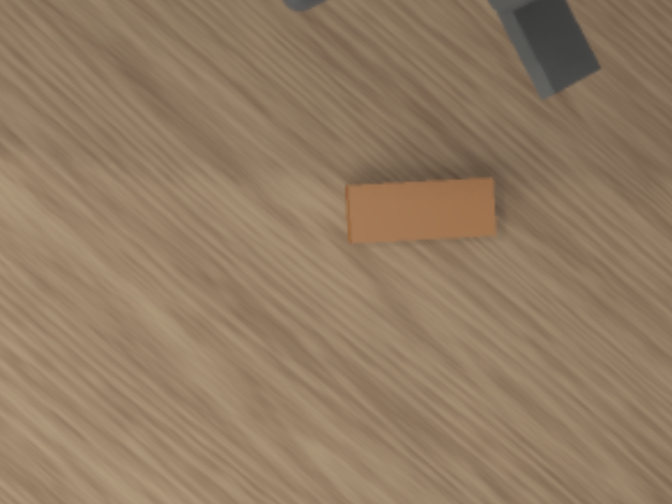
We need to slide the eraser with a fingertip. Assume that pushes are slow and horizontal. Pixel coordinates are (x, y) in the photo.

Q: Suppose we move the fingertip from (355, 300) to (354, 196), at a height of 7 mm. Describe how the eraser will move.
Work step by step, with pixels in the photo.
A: In the photo, it goes mostly up.
The center of mass is at (419, 210).
The push's line passes left of the center of mass.
Pushing up, left of the center of mass, turns it clockwise.
Answer: It slides, and turns clockwise by about 40° (seen from above).
